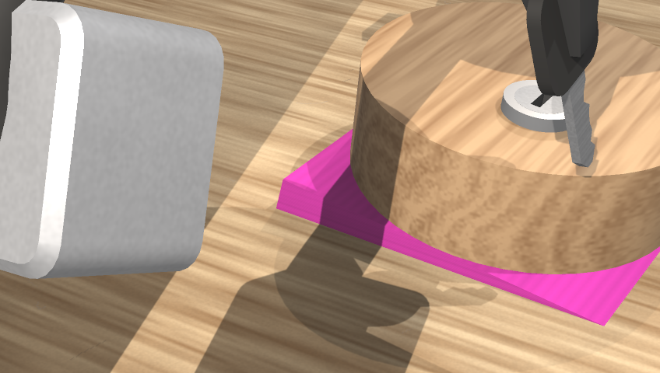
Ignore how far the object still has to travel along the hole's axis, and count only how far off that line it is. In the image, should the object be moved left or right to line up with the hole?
Left

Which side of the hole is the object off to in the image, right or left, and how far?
Right, 13.4 mm

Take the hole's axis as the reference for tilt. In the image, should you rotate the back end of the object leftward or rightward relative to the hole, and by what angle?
Rightward, 19°

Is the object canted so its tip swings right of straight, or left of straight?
Right

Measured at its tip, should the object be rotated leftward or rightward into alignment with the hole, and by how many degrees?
Leftward, 19°

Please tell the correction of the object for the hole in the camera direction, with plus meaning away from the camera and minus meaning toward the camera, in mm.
+30.6 mm
